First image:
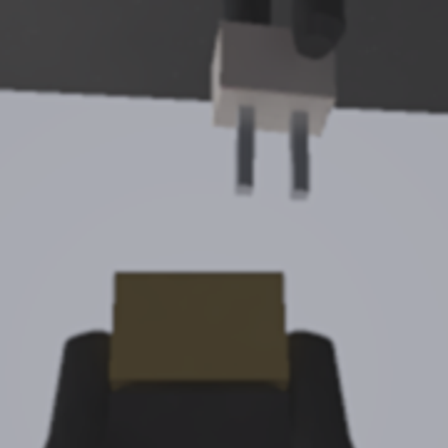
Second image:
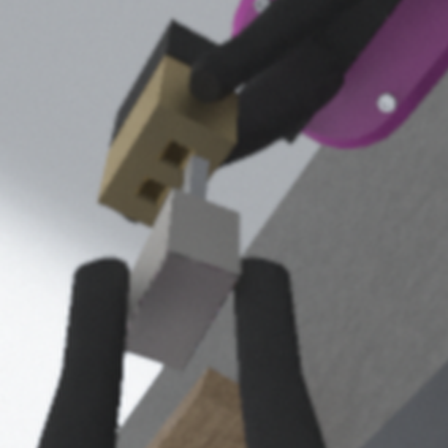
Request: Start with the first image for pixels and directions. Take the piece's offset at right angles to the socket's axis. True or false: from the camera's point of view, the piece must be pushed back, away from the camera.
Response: False
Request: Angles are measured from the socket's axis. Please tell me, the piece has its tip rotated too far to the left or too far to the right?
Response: Too far to the left.
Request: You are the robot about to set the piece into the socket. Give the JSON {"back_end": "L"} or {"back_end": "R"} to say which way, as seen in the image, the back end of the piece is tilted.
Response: {"back_end": "R"}
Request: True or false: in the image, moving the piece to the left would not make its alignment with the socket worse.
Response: True
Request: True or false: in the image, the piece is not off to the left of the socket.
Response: True
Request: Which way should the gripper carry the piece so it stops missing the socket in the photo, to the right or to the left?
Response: It should carry it to the left.
